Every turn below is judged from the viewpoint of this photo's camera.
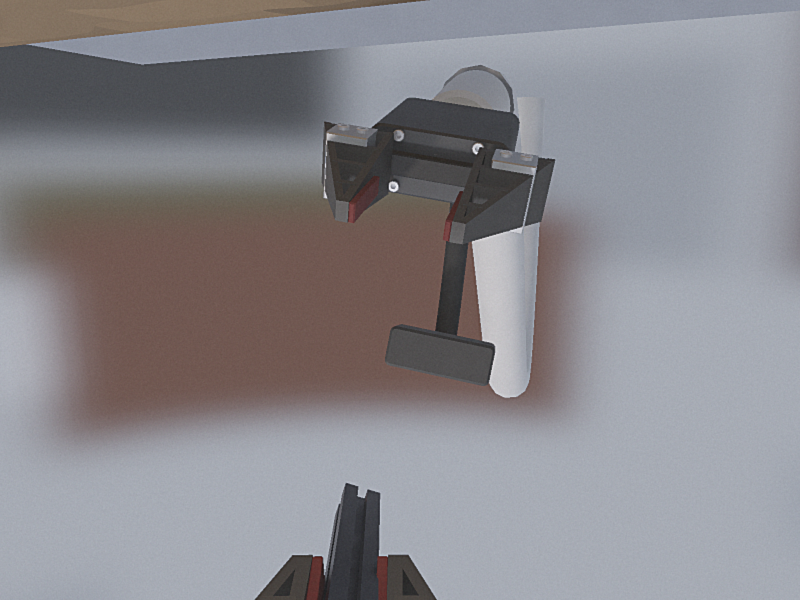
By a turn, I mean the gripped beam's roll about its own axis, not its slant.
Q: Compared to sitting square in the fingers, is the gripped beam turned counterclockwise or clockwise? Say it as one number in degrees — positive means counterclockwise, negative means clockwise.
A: -18
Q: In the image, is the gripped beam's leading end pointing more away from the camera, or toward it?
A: away
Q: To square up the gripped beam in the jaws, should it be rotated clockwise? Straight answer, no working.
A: no
